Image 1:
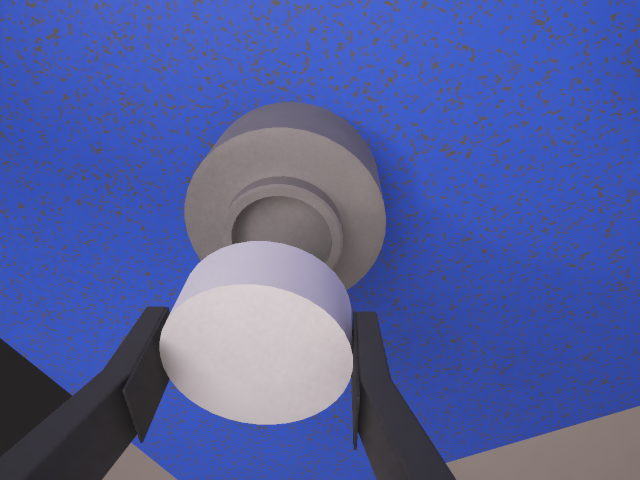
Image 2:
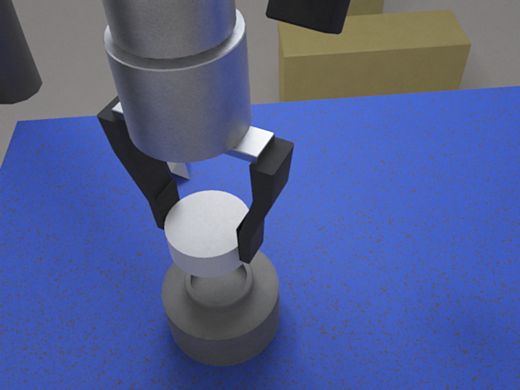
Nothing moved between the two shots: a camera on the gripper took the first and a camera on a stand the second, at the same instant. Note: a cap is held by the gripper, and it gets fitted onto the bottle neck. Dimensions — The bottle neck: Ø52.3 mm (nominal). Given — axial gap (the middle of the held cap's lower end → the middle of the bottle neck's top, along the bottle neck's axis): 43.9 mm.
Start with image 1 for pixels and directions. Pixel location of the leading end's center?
(267, 312)
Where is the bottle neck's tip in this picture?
(281, 241)
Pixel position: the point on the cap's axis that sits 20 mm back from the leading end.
(257, 355)
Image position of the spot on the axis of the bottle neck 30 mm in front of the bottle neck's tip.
(272, 283)
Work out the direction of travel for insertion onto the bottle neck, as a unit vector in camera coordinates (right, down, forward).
[0.04, -0.51, 0.86]
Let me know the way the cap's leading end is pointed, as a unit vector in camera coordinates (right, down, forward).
[0.04, -0.51, 0.86]
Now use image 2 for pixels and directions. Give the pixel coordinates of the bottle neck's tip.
(218, 276)
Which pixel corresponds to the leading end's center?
(211, 243)
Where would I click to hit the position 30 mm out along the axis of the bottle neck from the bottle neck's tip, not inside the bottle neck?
(214, 252)
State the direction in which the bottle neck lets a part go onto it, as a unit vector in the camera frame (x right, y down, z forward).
[0.04, 0.67, 0.74]
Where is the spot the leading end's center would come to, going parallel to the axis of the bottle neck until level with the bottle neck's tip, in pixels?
(217, 278)
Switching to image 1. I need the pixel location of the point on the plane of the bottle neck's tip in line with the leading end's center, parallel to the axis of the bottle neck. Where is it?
(281, 245)
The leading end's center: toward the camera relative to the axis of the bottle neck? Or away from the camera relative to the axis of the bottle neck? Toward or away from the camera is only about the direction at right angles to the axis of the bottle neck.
away
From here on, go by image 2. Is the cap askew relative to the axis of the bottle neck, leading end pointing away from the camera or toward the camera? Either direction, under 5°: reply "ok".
ok
